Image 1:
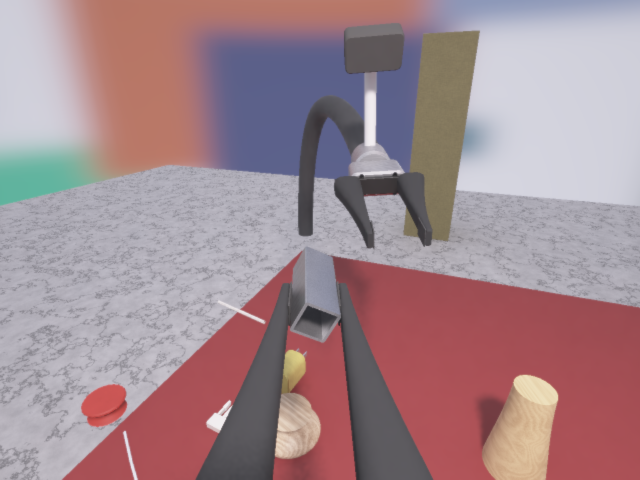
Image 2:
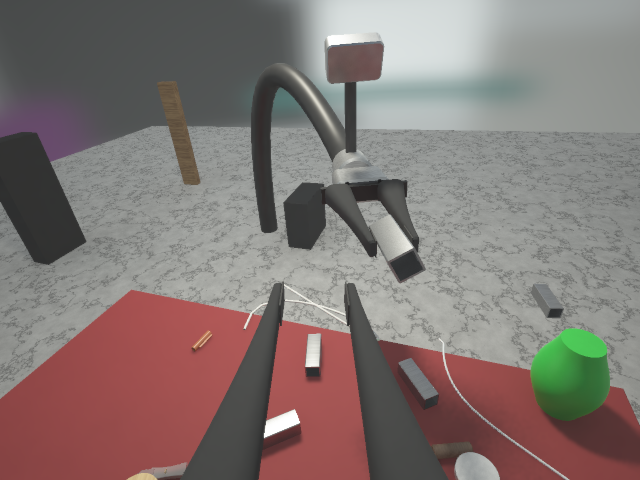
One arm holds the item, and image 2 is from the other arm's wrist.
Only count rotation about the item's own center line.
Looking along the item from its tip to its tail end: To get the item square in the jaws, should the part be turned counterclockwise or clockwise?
Clockwise
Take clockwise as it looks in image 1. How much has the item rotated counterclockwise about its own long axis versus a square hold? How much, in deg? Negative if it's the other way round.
-26.6
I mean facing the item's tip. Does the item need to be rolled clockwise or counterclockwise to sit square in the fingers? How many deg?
Clockwise, 26.6°
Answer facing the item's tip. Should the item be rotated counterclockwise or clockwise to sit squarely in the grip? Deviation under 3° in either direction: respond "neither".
Clockwise
